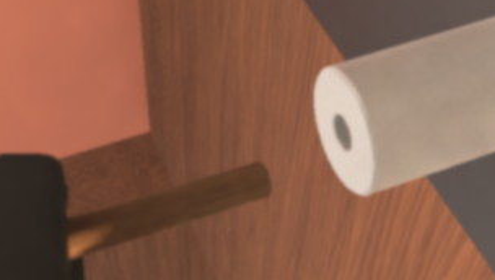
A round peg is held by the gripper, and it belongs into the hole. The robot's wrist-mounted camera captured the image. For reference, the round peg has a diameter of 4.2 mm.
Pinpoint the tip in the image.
[265, 178]
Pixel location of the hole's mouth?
[342, 132]
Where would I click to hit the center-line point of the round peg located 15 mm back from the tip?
[135, 218]
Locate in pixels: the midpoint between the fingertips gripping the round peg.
[39, 203]
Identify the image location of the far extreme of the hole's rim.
[335, 135]
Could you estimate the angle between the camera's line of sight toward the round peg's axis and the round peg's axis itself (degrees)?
73°
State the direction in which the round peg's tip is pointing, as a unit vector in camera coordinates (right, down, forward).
[0.92, -0.29, 0.25]
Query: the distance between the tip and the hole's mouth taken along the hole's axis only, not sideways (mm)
11.1 mm
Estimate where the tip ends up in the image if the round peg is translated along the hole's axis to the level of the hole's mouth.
[354, 149]
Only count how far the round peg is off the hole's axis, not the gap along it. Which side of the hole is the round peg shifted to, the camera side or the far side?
The camera side, 2.1 mm.
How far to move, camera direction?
2.1 mm away from the camera.
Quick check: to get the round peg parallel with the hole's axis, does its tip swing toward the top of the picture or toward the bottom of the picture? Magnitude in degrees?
Up, 1°
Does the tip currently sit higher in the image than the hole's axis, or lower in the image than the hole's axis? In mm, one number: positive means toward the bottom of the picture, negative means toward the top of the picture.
+2.2
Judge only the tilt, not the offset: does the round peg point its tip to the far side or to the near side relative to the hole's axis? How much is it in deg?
Far side, 1°
